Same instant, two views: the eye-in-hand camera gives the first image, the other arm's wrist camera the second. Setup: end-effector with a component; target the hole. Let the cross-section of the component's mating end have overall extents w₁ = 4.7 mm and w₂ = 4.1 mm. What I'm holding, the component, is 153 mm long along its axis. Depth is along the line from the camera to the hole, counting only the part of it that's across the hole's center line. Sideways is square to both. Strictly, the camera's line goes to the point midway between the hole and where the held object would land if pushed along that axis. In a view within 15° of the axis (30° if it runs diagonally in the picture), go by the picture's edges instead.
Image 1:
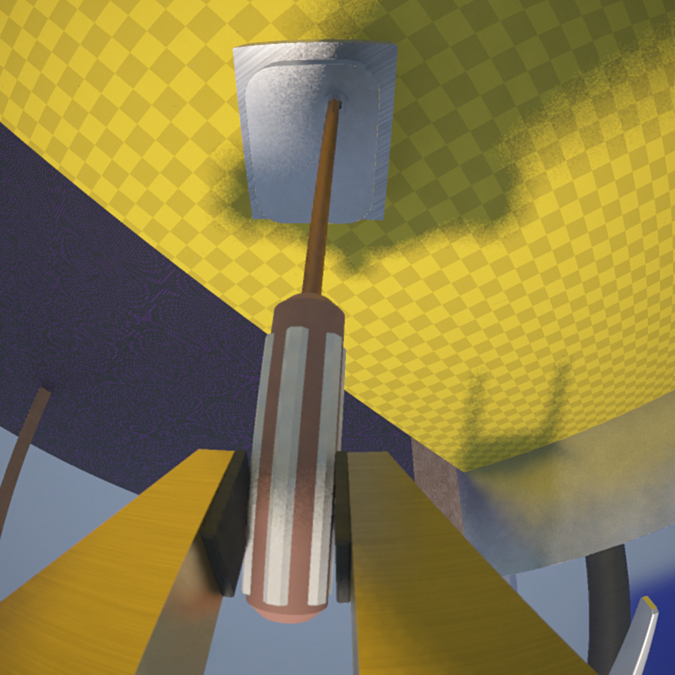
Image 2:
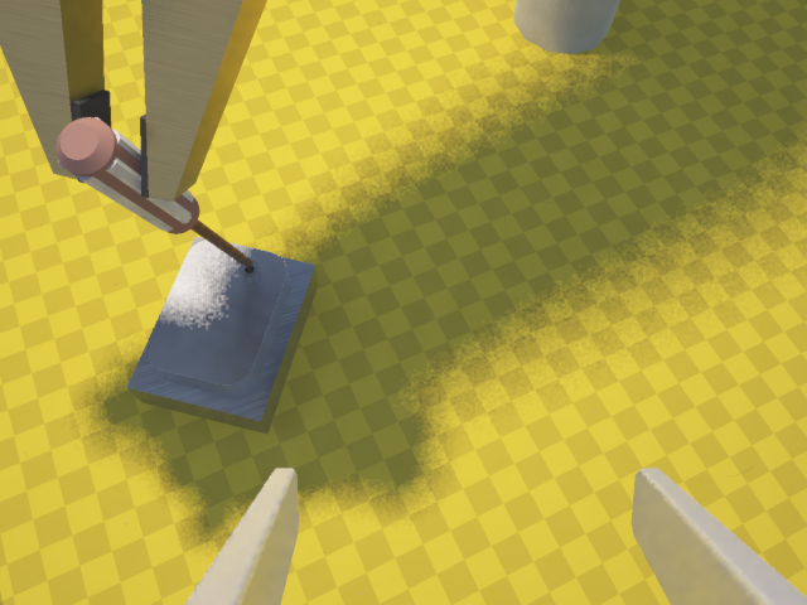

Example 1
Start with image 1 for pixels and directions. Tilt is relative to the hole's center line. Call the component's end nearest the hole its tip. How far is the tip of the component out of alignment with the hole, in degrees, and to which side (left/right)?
2.2 degrees, right
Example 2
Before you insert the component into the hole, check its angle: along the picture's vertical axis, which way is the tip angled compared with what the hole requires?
Up
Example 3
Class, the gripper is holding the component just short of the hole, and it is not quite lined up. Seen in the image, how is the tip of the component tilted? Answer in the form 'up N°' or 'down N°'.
up 18.3°
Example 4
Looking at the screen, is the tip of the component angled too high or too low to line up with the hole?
Too high
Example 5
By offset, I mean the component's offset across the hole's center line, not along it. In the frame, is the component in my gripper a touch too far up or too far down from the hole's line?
up
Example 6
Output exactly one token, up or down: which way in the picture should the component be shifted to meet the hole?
down
